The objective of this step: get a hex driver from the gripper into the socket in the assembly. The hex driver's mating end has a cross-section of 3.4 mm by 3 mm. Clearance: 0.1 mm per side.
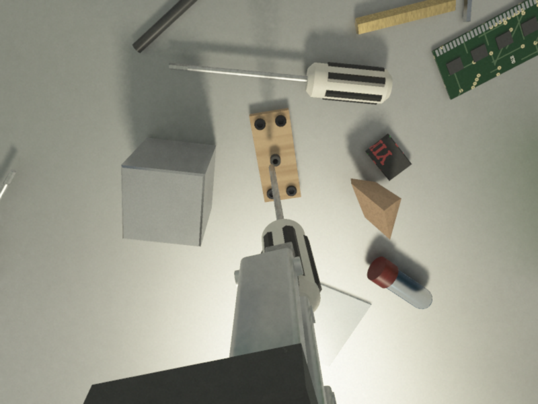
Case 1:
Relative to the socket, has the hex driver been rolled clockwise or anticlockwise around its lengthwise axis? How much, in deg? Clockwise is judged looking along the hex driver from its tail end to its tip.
Unclear from this view: probably between 22° clockwise and 21° anticlockwise. A closer look or another angle would help.
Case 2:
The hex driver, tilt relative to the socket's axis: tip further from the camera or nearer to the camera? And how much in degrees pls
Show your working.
Tip at [271, 166]
50 mm back along its center line: [278, 206]
If it were straight, that would be at [272, 201]
The difference has a component of 5.5 px further from the camera
At about 1.94 px/mm, that's 5.5 / 1.94 = 2.8 mm
Its tail end leans asin(2.8 / 50) = 3° that way, so its tip points nearer to the camera
Answer: 3° nearer
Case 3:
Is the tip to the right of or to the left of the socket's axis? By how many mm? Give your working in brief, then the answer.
Tip at [271, 166], socket at [275, 161]
Gap along the axis ≈ 7.1 mm
Pushed straight in, it lands at [271, 162]
Its miss has a component of 4.0 px to the left
Scale that way ≈ 1.7 px/mm
Offset = 4.0 / 1.7 = 2.4 mm
Answer: 2.4 mm left
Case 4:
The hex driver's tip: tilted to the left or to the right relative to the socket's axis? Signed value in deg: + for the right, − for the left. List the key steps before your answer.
Tip at [271, 166]
50 mm back along its center line: [278, 206]
If it were straight, that would be at [272, 201]
The difference has a component of 5.6 px to the right
At about 2.13 px/mm, that's 5.6 / 2.13 = 2.6 mm
Its tail end leans asin(2.6 / 50) = 3° that way, so its tip points to the left
Answer: -3
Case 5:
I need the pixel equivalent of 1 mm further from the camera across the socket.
1.6
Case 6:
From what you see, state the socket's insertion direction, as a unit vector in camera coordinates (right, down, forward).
[0.00, -0.40, 0.92]
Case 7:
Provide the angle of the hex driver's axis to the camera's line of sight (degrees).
23
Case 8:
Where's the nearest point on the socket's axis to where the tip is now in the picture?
[275, 165]
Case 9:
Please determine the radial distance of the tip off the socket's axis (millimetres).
2.4
